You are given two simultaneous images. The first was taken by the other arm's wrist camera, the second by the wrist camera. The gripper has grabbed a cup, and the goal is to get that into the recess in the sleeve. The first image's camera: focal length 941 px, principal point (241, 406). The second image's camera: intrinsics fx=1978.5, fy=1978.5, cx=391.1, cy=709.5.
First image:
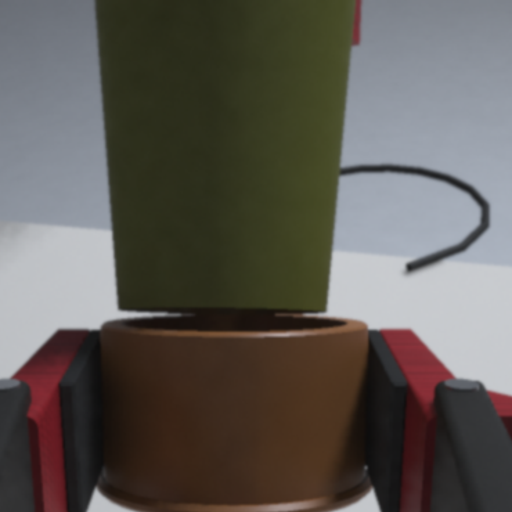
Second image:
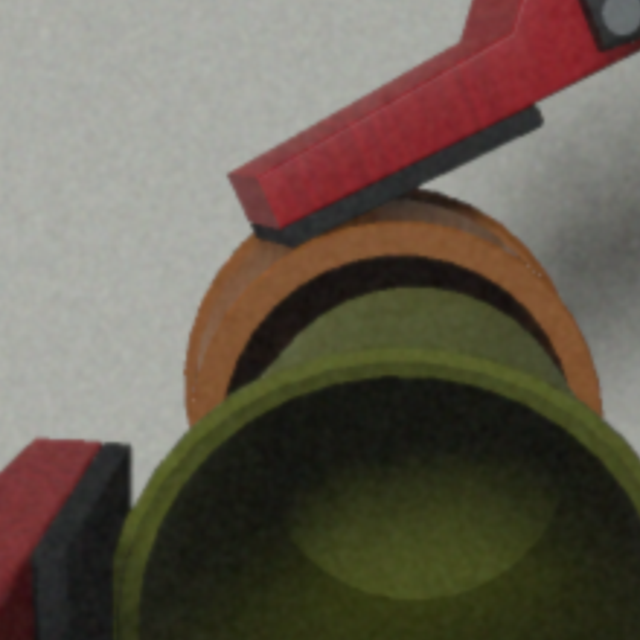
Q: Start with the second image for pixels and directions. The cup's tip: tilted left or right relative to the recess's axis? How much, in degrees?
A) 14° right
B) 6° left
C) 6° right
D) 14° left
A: C

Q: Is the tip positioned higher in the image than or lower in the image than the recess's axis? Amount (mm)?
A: 1.5 mm lower

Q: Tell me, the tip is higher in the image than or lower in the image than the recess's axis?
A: lower

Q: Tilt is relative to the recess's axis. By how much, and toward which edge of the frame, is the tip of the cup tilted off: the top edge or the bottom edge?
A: 2° toward the top edge

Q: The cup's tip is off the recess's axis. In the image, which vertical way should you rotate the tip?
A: Down
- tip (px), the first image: (222, 311)
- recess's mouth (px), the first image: (234, 322)
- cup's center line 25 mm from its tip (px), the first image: (223, 165)
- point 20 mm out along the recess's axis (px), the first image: (234, 205)
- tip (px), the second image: (414, 451)
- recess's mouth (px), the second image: (398, 434)
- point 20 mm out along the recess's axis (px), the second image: (413, 475)
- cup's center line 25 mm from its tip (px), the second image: (410, 513)
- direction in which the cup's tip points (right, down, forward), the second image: [0.03, -0.37, 0.93]
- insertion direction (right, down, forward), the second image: [-0.07, -0.34, 0.94]
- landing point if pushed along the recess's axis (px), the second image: (413, 447)
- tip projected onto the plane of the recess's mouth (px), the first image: (222, 322)

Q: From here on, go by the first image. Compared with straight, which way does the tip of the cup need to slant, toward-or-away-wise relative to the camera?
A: Away from the camera

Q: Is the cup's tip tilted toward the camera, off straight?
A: Yes.
